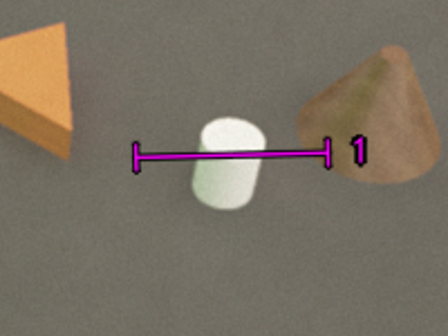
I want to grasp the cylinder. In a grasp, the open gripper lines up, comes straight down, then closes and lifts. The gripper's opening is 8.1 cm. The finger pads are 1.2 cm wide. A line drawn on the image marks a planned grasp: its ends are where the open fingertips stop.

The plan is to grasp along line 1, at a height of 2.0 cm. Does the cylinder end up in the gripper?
Yes.
